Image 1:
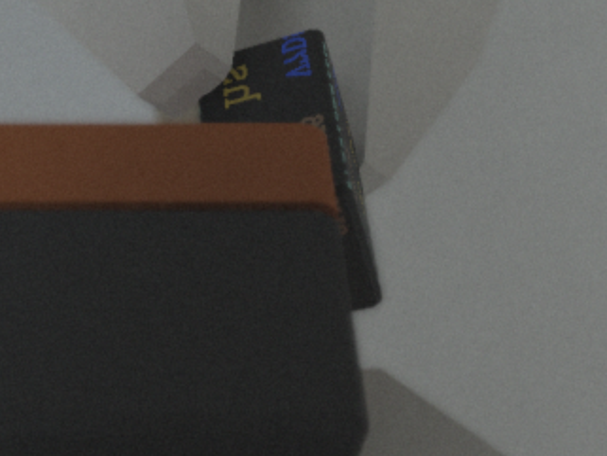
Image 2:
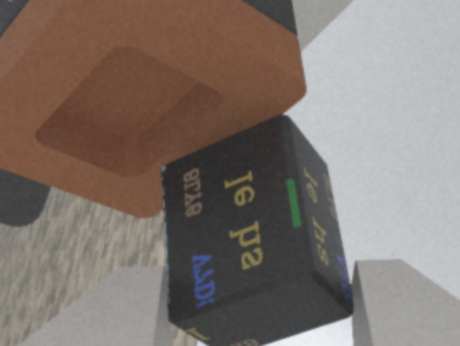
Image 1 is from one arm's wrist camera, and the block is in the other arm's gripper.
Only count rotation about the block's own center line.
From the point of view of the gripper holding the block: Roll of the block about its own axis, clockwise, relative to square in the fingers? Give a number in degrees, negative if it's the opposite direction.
-27.2
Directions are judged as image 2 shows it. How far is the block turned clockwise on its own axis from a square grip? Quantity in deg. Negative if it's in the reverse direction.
-27.2
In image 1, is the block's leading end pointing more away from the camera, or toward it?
toward
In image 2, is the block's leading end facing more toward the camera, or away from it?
away
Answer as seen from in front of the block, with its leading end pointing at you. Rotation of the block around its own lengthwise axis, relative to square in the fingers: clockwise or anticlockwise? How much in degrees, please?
clockwise, 27.2°
